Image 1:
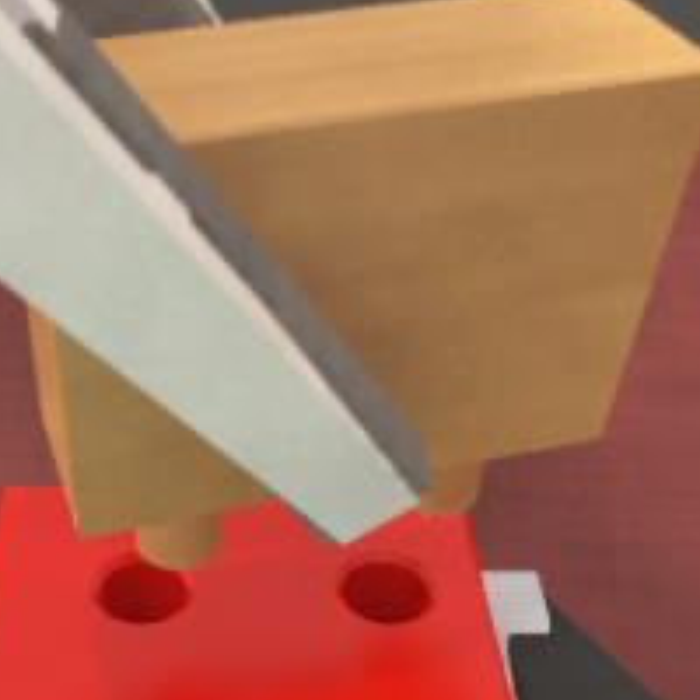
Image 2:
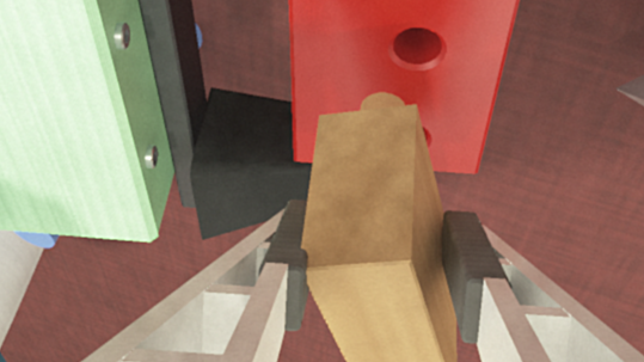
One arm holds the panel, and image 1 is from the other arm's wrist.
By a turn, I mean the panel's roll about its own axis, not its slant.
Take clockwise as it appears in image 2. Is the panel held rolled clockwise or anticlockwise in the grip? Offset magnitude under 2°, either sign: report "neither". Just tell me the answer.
anticlockwise

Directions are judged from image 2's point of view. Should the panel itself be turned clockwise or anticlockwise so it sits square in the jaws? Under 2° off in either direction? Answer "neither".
clockwise

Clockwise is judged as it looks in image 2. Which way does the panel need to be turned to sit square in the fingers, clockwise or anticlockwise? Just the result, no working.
clockwise

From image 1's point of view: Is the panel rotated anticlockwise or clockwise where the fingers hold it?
anticlockwise
